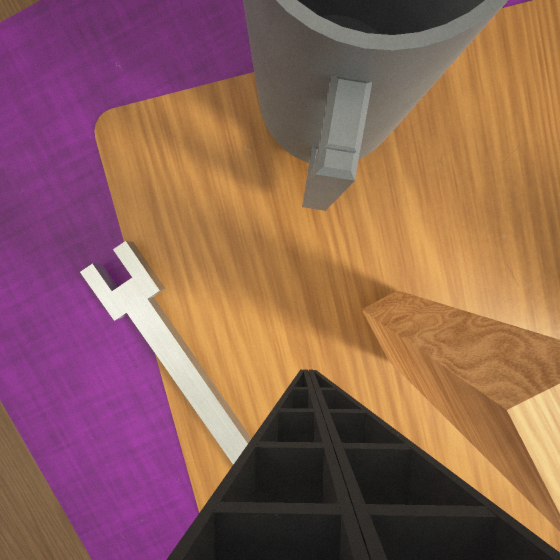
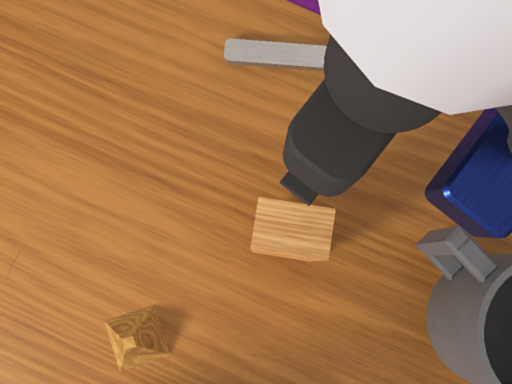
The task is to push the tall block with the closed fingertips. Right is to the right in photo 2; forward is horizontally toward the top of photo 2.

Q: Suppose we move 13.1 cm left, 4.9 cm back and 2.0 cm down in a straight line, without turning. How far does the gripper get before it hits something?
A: About 4.0 cm
